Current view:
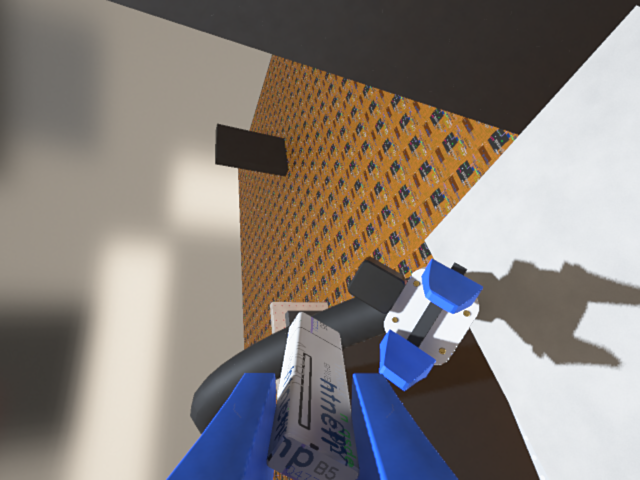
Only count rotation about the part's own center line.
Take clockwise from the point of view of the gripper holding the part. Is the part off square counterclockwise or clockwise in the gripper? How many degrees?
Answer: clockwise, 31°
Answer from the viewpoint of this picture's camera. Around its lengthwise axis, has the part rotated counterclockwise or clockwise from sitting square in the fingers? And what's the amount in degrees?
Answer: clockwise, 31°
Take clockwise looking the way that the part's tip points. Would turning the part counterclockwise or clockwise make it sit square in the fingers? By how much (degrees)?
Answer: counterclockwise, 31°
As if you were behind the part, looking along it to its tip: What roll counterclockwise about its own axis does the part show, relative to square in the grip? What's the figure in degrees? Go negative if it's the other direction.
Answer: -31
